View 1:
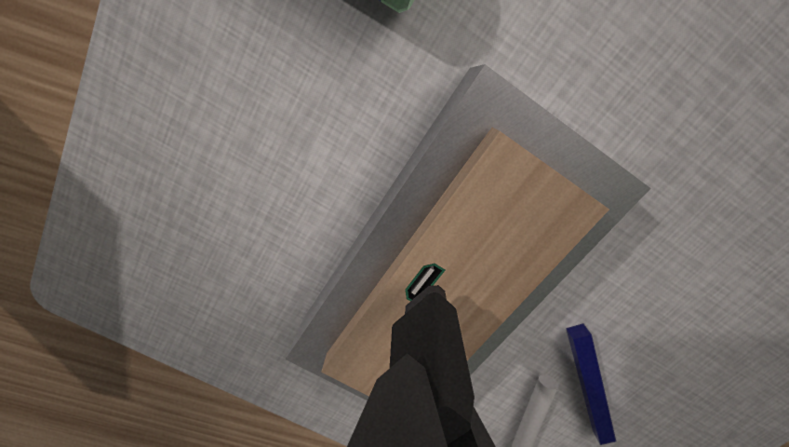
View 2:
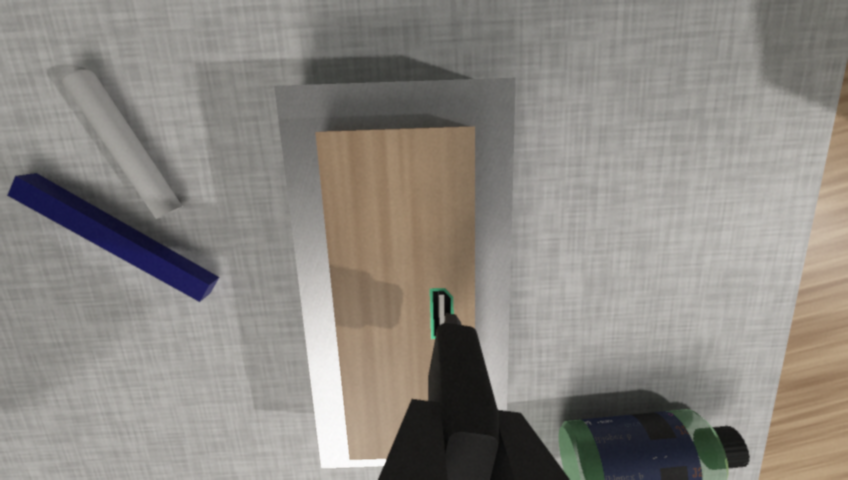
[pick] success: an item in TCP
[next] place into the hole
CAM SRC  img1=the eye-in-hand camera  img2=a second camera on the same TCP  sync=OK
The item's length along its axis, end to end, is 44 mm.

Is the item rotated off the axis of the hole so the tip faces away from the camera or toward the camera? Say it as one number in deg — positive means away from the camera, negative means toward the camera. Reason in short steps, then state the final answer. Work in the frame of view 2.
If it were straight, the item would be seen about 30° from end-on
It's seen about 29° from end-on
Its back end leans 30 - 29 = 1° toward the camera, so its tip points away from the camera
Final answer: 1
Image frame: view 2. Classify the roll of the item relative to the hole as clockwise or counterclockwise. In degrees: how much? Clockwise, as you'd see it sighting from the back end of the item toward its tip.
11° clockwise
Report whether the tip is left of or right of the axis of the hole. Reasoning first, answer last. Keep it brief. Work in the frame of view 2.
Tip at (449, 337), hole at (442, 313)
Gap along the axis ≈ 12.4 mm
Pushed straight in, it lands at (446, 316)
Its miss has a component of 4.2 px right
Scale that way ≈ 3.39 px/mm
Offset = 4.2 / 3.39 = 1.2 mm
Final answer: Right
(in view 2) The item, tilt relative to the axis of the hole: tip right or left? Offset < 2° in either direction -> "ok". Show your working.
Tip at (449, 337)
30 mm back along its center line: (459, 412)
If it were straight, that would be at (460, 414)
The difference has a component of 0.8 px left
At about 5.1 px/mm, that's 0.8 / 5.1 = 0.2 mm
Its back end leans asin(0.2 / 30) = 0° that way
Final answer: ok
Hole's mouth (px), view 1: (422, 282)
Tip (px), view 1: (422, 299)
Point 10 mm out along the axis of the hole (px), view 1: (424, 299)
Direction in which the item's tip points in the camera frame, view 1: [0.04, -0.39, 0.92]
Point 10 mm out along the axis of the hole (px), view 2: (444, 330)
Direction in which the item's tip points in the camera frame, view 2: [0.00, -0.26, 0.96]
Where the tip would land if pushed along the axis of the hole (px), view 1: (420, 278)
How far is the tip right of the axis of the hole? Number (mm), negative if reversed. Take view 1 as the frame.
-0.5
